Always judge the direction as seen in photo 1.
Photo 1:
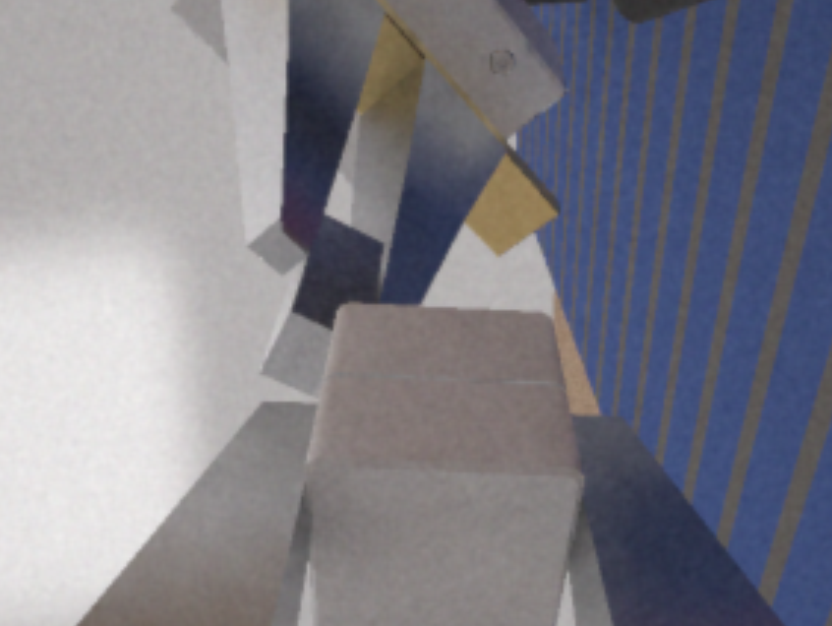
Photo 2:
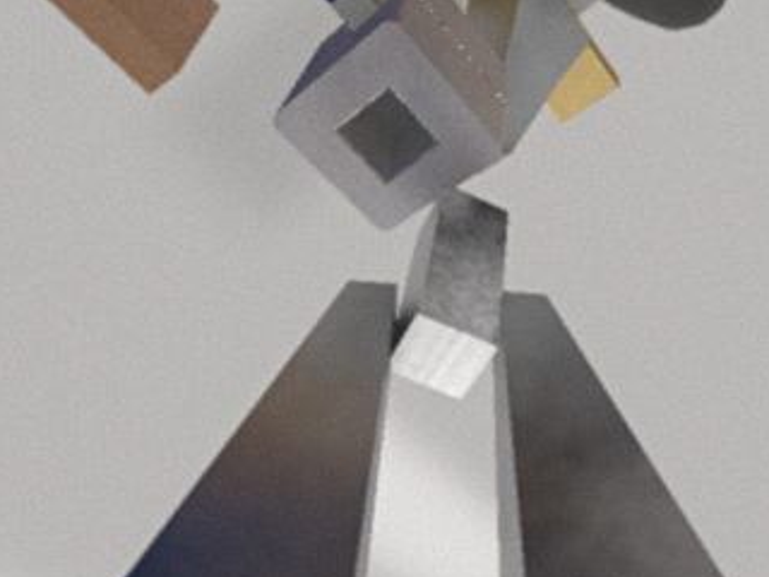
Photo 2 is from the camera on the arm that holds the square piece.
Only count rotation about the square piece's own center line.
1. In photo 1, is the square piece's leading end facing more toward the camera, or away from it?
toward
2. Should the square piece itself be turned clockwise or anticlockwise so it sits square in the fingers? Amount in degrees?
clockwise, 20 deg
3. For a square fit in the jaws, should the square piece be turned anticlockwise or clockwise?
clockwise
